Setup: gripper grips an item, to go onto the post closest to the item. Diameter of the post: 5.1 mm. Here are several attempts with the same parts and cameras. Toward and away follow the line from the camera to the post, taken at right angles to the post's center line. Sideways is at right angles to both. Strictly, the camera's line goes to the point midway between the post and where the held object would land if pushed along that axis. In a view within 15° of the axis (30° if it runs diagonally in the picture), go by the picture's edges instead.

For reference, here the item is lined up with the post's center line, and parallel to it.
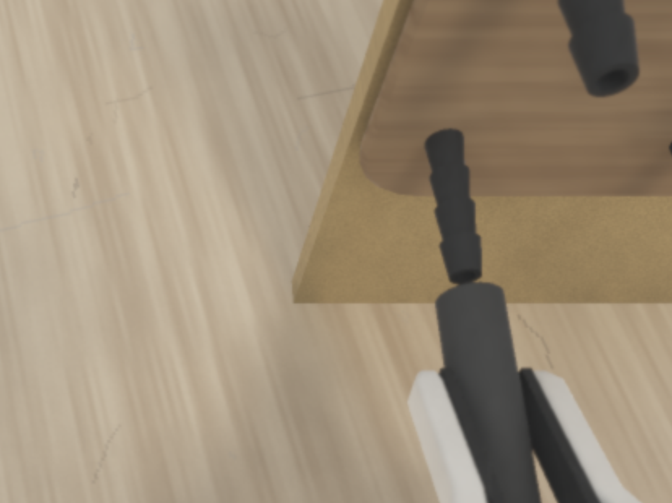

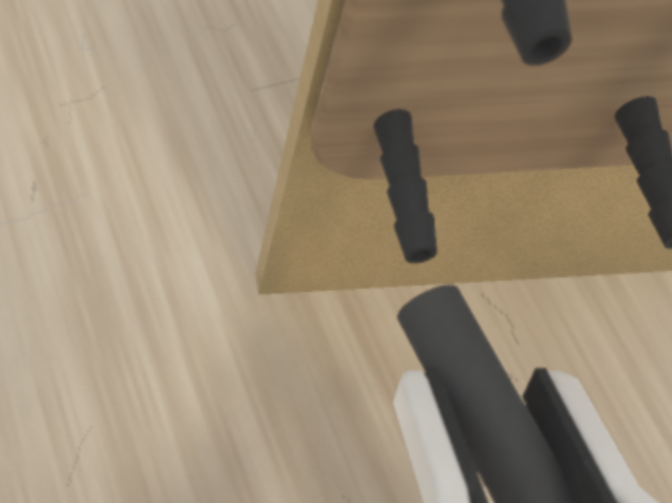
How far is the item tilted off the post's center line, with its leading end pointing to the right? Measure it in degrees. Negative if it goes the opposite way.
-15
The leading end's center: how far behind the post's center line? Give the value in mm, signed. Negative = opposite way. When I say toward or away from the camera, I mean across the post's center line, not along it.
1.0

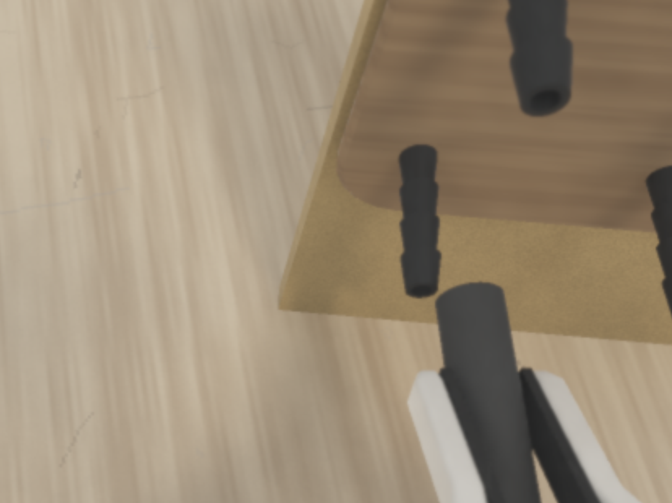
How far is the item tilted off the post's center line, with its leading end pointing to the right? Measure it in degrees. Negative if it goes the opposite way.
-5
